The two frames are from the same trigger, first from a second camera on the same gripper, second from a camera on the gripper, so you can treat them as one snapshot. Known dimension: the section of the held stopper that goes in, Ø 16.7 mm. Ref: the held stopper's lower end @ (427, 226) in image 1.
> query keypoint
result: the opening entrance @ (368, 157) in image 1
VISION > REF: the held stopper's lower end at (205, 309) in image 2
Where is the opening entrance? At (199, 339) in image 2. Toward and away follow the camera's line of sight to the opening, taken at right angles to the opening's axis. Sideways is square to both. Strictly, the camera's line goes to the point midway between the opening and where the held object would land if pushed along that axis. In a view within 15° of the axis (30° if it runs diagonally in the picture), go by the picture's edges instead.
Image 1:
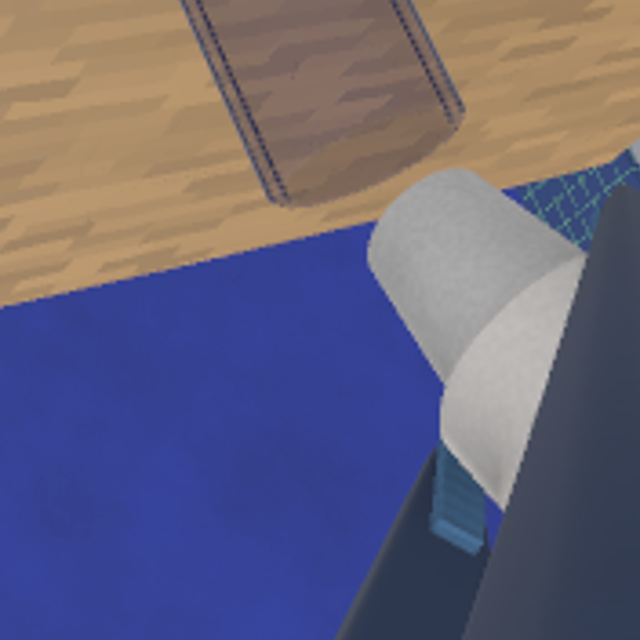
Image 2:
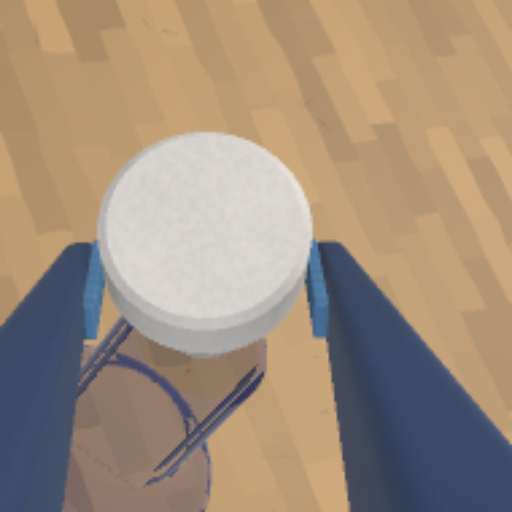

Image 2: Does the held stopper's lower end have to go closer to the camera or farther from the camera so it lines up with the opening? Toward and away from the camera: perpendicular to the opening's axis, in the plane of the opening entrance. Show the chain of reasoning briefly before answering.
Image 2: tip at (205, 309), opening at (199, 339)
Image 1: tip at (427, 226), opening at (368, 157)
Let g be the gap along the axis, d the offset away from image 2's camera, and s the offset to the right in image 2
s ≈ -1.9 mm
In image 2 it looks 3.4 mm out along the axis: 0.59 g + 0.81 d + 0.01 s = 3.4
In image 1 it looks 7.9 mm out along the axis: 0.96 g + 0.28 d - 0.03 s = 7.9
Solving: g = 8.8 mm, d = -2.2 mm
So: Farther
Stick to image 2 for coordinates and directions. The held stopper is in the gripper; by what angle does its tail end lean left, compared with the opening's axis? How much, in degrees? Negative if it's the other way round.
+12
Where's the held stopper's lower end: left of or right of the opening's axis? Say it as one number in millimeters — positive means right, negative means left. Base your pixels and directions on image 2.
-1.9
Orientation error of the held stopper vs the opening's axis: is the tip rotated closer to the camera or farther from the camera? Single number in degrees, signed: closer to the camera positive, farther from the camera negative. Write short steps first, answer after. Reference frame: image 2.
Tip at (205, 309)
20 mm back along its center line: (204, 251)
If it were straight, that would be at (272, 228)
The difference has a component of 50.5 px closer to the camera
At about 6.69 px/mm, that's 50.5 / 6.69 = 7.5 mm
Its tail end leans asin(7.5 / 20) = 22° that way, so its tip points farther from the camera
So: -22
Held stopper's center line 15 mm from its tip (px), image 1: (526, 331)
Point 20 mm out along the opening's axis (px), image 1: (461, 350)
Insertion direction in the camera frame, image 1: [-0.44, -0.83, 0.35]
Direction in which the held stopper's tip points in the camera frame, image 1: [-0.60, -0.52, 0.62]
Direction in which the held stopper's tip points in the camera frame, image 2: [0.01, 0.55, 0.84]
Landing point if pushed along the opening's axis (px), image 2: (178, 340)
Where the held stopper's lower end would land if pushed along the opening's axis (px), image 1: (386, 141)
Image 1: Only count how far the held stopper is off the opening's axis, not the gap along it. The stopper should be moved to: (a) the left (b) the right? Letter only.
a
